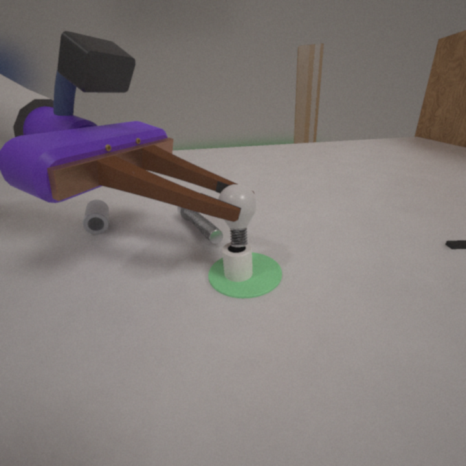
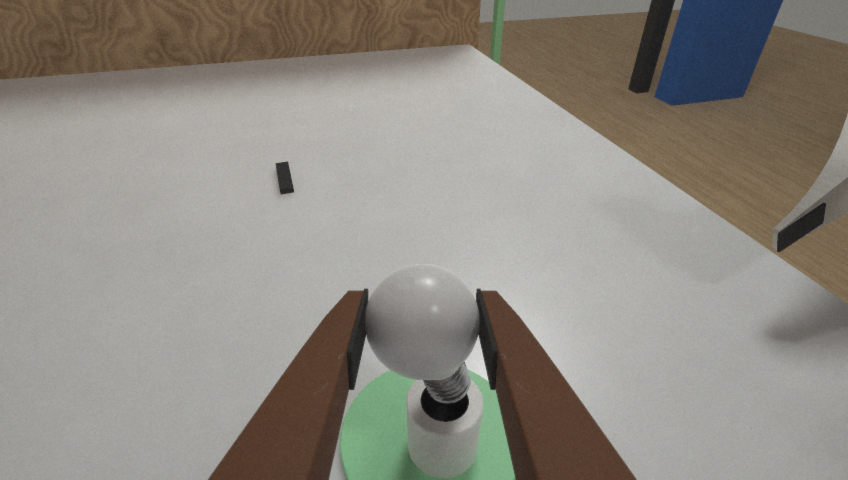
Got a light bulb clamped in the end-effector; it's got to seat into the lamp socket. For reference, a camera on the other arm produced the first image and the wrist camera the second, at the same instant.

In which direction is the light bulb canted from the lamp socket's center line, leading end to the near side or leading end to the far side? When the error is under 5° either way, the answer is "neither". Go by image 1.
Near side
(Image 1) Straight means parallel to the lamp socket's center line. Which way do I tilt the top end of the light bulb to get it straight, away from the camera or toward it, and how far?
Toward the camera, 16 degrees
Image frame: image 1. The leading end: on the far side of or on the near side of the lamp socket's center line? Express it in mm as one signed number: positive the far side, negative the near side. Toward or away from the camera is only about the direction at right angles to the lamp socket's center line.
-2.3
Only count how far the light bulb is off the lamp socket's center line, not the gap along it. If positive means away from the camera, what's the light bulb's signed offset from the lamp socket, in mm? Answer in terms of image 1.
-2.3 mm
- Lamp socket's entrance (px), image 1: [236, 248]
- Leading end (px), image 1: [239, 244]
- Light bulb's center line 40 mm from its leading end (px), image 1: [236, 193]
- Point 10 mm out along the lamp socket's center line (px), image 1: [236, 237]
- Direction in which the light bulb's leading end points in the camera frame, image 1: [0.06, 0.98, 0.19]
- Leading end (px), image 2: [449, 383]
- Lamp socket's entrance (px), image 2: [444, 400]
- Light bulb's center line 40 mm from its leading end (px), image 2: [413, 300]
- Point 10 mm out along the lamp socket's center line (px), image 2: [445, 379]
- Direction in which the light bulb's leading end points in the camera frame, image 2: [0.26, 0.71, 0.65]
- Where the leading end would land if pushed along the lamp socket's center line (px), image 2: [448, 392]
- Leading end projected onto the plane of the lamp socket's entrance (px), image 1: [239, 249]
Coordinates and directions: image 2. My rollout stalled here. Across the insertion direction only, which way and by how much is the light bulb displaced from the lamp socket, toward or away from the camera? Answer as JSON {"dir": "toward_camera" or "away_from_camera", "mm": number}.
{"dir": "away_from_camera", "mm": 2.9}
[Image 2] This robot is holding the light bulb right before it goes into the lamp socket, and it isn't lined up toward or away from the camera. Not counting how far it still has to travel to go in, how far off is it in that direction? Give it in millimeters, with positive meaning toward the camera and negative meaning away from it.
-2.9 mm
